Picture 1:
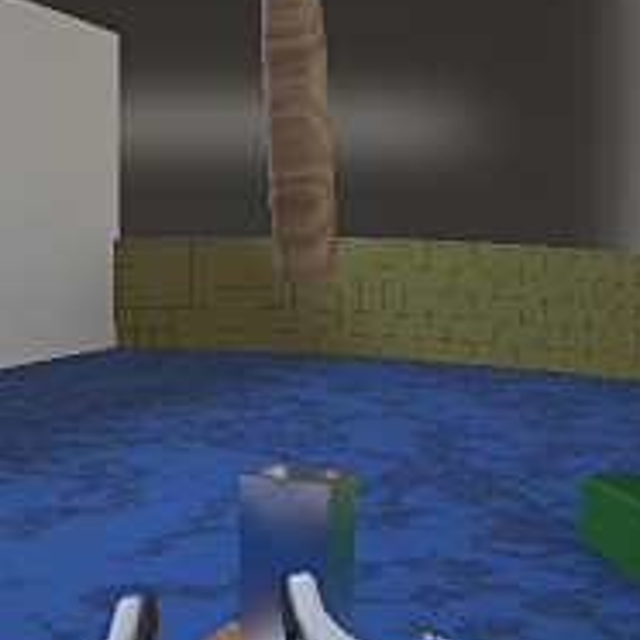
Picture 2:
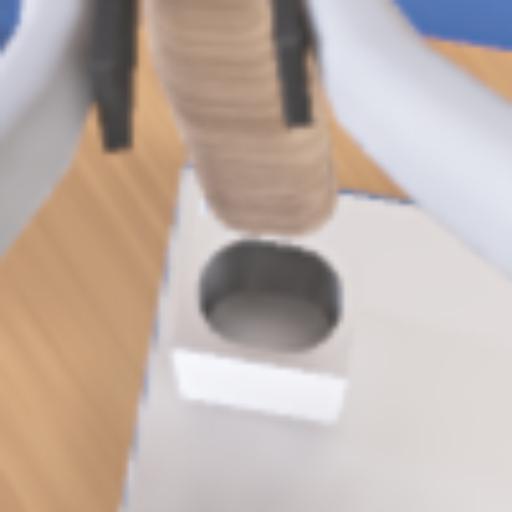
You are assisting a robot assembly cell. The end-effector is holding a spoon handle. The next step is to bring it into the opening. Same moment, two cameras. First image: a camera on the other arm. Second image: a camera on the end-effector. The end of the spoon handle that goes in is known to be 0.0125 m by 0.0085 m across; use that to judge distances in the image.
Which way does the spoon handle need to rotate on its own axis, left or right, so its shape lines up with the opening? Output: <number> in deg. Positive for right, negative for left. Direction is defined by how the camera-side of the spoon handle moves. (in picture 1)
-4

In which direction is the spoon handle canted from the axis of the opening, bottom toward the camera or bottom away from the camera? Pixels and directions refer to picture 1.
Toward

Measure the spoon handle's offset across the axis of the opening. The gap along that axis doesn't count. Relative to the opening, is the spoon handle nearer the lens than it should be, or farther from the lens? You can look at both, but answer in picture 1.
Farther

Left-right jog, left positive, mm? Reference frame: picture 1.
0.9 mm

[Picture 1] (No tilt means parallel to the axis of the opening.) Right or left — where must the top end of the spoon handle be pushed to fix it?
It must be pushed to the right.

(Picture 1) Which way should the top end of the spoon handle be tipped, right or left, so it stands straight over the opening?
It should be tipped right.
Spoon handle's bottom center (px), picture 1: (306, 284)
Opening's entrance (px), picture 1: (299, 472)
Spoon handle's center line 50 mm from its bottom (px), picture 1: (292, 36)
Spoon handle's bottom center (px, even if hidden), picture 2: (273, 200)
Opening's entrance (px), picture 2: (270, 295)
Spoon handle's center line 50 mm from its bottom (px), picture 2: (232, 47)
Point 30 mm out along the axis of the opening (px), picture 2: (272, 247)
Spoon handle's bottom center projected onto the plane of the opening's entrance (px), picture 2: (271, 265)
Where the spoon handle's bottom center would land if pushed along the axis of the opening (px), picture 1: (304, 469)

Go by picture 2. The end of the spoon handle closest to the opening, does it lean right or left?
It leans right.

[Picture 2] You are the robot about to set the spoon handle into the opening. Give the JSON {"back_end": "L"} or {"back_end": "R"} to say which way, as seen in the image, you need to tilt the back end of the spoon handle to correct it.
{"back_end": "R"}

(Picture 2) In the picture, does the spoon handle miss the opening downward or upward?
It misses upward in the picture.
